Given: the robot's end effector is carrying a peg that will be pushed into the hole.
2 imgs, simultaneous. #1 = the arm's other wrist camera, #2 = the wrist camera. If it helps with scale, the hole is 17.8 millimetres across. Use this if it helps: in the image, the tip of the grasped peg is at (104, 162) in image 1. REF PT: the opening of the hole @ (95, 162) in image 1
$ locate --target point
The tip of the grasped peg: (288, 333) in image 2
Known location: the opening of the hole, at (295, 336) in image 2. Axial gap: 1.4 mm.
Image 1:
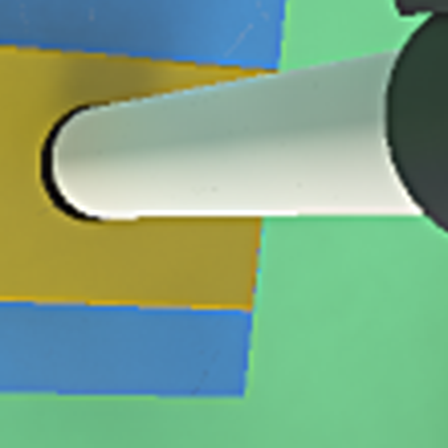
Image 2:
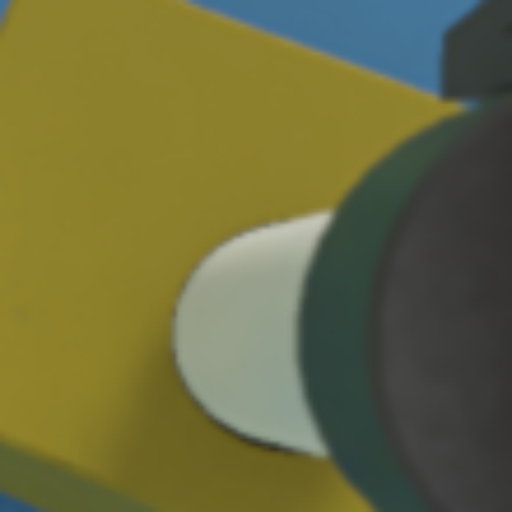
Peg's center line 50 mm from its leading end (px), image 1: (298, 142)
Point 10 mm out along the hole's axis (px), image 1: (128, 170)
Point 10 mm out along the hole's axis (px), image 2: (318, 315)
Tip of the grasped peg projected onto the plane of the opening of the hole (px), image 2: (285, 336)
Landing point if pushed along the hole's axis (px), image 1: (99, 161)

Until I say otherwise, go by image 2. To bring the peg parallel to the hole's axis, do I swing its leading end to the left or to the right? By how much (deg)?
Left, 0.8°

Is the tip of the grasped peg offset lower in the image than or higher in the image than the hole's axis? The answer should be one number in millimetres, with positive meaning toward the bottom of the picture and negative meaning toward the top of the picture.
0.0

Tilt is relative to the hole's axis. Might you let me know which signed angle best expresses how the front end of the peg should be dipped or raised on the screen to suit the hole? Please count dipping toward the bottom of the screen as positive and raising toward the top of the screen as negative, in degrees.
+8.9°

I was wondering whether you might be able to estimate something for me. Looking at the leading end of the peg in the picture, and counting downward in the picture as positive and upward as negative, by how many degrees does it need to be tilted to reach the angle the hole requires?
+8.9°

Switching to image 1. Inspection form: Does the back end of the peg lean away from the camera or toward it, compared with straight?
The back end leans 4.4° toward the camera.
